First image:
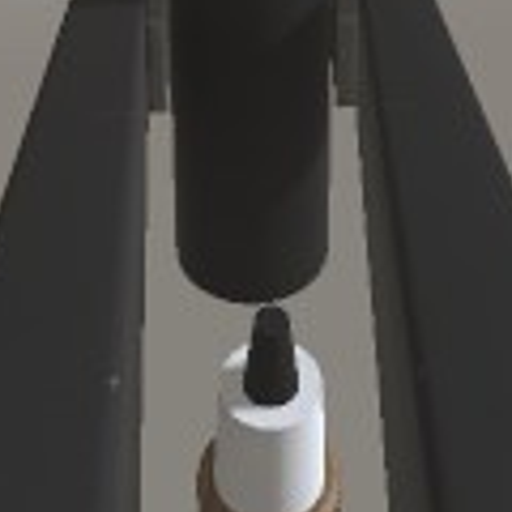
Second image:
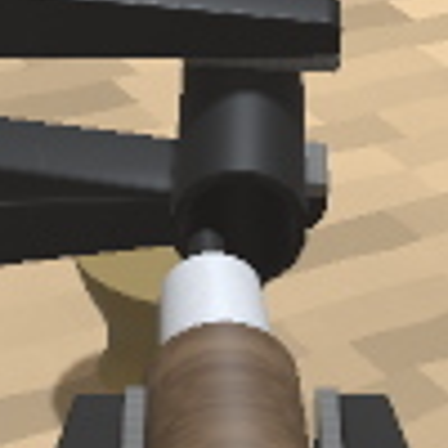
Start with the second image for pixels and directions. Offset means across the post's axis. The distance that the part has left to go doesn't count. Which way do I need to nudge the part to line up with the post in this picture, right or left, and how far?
Left, 3 mm
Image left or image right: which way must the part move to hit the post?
Image left
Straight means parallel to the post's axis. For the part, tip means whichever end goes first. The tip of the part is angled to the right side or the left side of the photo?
It is angled to the left side.
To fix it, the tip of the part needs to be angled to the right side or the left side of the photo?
It needs to be angled to the right side.
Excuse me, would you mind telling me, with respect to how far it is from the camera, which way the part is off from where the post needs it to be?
Too far from the camera
